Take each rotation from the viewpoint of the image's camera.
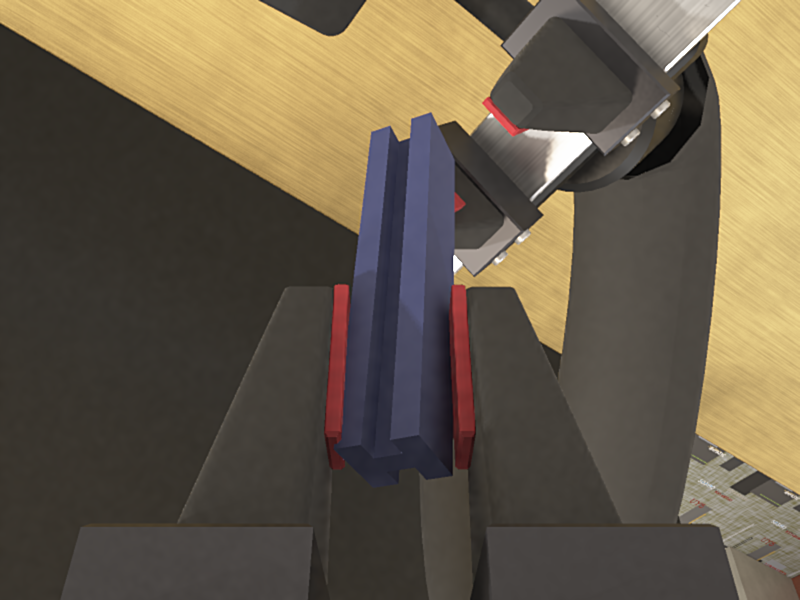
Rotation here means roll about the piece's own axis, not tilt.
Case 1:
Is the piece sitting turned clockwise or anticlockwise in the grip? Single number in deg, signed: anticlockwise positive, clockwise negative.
24
